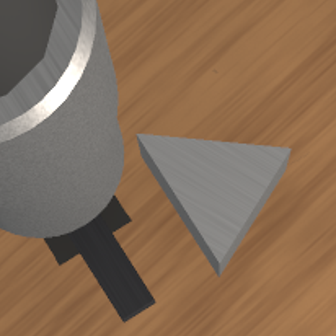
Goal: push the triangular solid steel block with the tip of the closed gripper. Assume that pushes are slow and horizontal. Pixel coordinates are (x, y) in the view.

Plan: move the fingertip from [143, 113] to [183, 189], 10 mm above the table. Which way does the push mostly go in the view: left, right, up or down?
down

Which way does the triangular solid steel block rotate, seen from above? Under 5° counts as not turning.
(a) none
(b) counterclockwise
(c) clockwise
b
